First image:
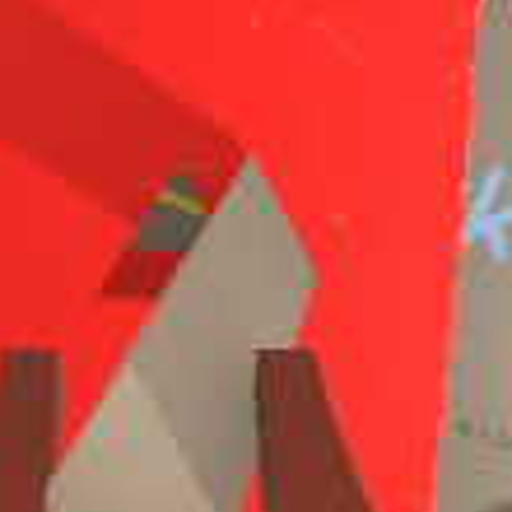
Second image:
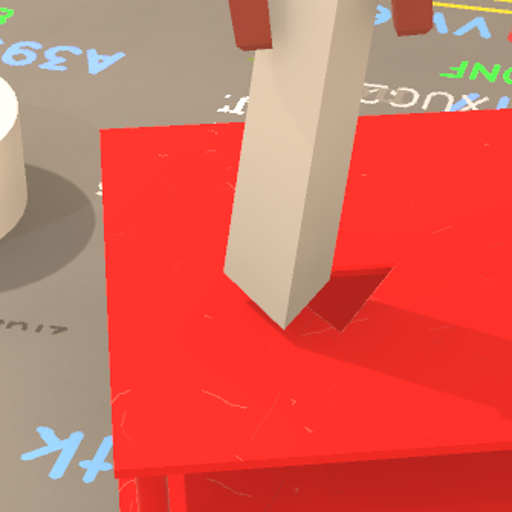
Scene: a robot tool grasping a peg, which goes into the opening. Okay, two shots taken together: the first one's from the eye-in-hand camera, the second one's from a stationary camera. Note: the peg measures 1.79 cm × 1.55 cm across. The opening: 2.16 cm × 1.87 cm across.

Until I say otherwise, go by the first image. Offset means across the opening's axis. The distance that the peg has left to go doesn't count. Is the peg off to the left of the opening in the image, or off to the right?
It's off to the right.

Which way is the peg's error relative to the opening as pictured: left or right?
Right

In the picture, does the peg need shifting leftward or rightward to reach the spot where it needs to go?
It needs shifting leftward.

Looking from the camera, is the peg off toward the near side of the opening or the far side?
Near side

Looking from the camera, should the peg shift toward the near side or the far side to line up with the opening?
Far side

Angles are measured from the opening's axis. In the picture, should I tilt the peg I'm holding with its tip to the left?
Yes

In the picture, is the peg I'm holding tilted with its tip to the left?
No

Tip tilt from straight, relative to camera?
2° away from the camera.

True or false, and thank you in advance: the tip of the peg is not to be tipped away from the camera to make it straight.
True
